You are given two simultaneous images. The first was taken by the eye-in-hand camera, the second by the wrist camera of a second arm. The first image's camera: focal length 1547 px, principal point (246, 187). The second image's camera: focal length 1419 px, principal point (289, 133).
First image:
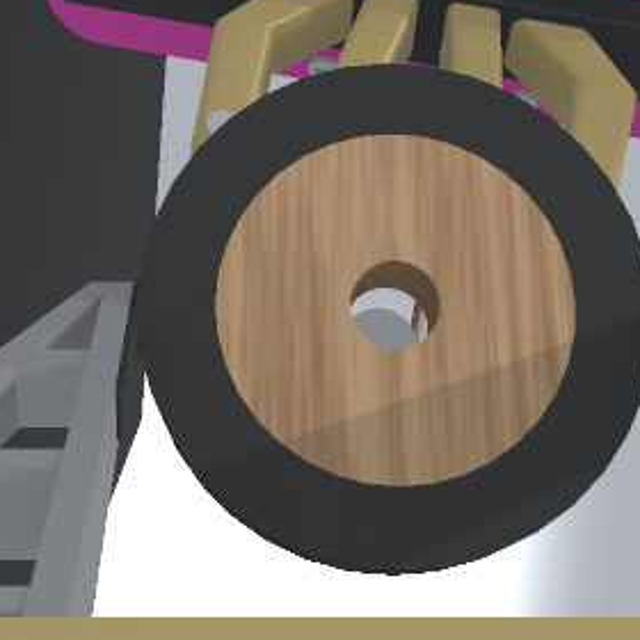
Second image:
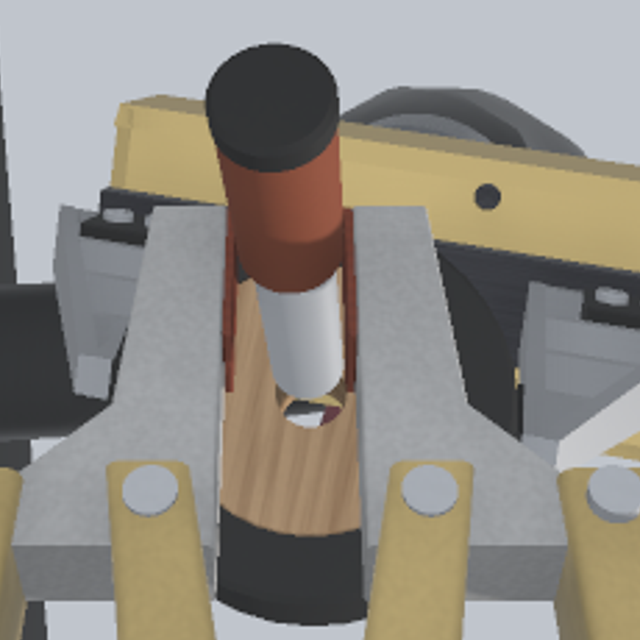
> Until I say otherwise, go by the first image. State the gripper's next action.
It's lined up and straight, so push it straight on.

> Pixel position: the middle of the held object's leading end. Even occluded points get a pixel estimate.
(385, 328)

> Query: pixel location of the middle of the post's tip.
(378, 345)

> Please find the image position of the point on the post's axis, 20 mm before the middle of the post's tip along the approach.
(394, 308)

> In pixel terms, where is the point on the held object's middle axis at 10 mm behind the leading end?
(393, 309)

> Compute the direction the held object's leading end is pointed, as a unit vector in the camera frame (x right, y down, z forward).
[0.01, 0.29, 0.96]

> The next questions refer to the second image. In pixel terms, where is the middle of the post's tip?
(307, 364)

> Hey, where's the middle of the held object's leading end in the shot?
(311, 392)

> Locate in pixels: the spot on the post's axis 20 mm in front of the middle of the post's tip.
(314, 420)

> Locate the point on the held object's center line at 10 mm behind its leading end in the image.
(313, 419)

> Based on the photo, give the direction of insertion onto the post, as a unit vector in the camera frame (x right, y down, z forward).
[-0.06, -0.51, -0.86]

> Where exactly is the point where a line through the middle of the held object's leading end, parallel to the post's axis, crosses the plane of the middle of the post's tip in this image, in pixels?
(307, 364)

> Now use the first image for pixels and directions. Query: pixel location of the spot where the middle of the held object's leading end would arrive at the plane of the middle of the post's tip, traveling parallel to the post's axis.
(378, 345)
